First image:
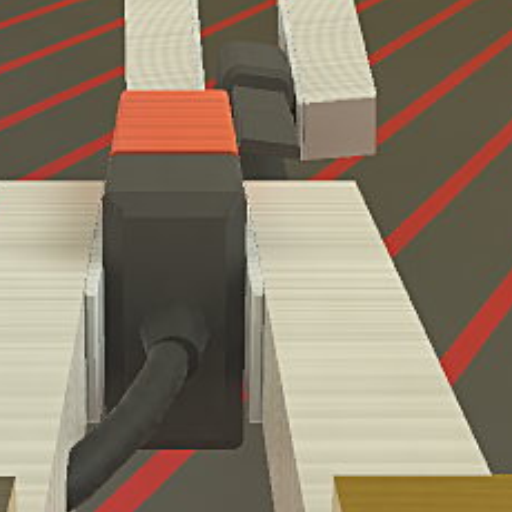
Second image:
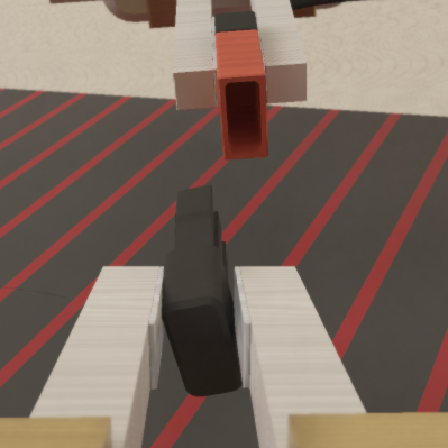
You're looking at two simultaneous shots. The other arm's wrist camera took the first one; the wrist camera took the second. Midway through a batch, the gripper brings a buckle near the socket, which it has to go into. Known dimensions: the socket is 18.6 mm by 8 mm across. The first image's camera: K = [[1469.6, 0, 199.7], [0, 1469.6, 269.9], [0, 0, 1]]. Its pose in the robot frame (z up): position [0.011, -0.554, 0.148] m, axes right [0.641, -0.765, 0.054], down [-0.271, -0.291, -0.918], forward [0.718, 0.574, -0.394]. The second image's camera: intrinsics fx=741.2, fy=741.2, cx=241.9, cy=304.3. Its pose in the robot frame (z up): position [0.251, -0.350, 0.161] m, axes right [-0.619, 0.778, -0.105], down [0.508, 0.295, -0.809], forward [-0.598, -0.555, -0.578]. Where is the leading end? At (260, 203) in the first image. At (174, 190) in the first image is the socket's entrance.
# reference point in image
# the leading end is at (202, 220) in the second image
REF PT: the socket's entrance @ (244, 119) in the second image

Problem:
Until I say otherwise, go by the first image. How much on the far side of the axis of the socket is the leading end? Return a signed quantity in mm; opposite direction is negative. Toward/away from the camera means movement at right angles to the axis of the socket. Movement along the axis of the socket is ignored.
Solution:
10.3

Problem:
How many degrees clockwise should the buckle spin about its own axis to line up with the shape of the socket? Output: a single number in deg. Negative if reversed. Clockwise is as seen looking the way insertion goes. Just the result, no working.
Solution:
7.8

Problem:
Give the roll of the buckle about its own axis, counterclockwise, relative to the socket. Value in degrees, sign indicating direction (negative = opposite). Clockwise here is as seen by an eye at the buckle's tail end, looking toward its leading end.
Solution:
7.8

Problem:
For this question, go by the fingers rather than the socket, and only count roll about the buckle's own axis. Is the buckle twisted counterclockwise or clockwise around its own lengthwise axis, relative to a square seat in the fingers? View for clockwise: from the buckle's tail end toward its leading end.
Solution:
counterclockwise

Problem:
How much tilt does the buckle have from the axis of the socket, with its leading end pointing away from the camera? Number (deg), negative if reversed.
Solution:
3.3

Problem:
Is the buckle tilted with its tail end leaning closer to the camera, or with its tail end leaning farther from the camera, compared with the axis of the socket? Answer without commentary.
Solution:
closer

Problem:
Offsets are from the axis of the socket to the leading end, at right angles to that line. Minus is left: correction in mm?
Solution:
-9.7 mm

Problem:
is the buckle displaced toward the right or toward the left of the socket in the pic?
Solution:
toward the right
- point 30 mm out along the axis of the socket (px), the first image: (174, 129)
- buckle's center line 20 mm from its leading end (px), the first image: (252, 157)
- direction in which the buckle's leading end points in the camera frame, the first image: [0.02, 0.36, -0.93]
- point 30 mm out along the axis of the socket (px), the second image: (250, 185)
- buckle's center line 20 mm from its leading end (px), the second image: (202, 272)
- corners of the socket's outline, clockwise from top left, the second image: (224, 83), (259, 80), (262, 152), (229, 155)
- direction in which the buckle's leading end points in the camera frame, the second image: [-0.05, -0.61, 0.79]
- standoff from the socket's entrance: 27.9 mm
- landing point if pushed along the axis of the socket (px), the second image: (202, 156)
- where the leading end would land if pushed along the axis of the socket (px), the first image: (275, 272)

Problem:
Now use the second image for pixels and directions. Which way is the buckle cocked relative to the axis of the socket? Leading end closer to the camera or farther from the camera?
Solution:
farther

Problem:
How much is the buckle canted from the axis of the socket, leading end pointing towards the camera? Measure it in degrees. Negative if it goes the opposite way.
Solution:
-3.3

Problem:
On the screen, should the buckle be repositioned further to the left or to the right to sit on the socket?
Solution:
It should be repositioned further to the right.

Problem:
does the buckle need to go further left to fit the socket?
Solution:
no
